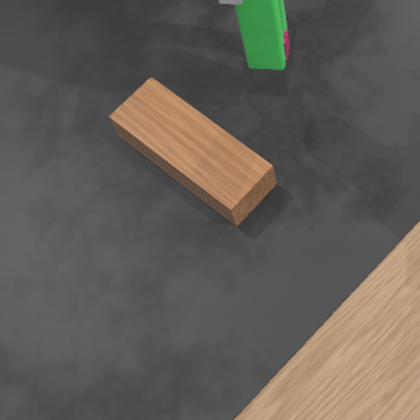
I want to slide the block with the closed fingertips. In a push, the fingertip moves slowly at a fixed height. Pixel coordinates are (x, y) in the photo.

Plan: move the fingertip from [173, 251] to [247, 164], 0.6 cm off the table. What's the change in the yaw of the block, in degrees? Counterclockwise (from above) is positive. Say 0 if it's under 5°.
44
